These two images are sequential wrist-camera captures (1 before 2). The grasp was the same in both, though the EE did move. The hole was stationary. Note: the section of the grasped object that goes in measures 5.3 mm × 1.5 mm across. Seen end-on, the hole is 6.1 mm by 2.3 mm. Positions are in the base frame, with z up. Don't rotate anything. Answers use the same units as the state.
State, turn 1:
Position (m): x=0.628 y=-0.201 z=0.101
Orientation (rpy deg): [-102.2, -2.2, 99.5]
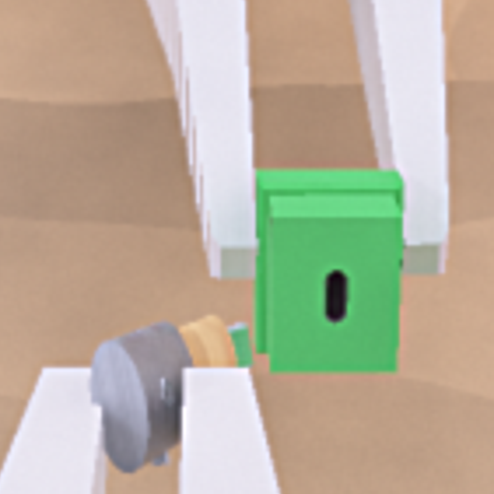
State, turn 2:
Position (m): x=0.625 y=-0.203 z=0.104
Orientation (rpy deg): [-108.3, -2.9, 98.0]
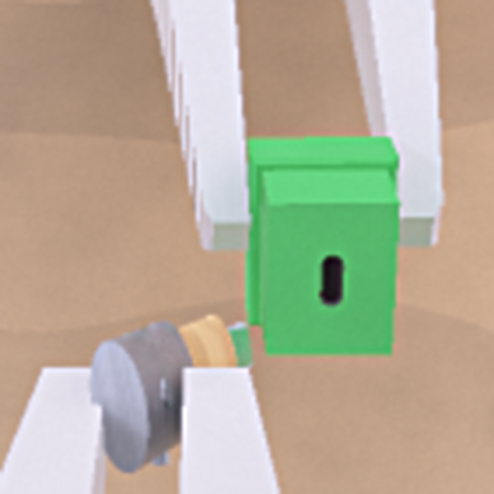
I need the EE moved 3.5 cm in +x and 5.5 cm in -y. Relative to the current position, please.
x=0.035 y=-0.055 z=0.000
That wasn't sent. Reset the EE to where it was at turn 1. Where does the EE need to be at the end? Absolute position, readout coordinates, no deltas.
x=0.628 y=-0.201 z=0.101
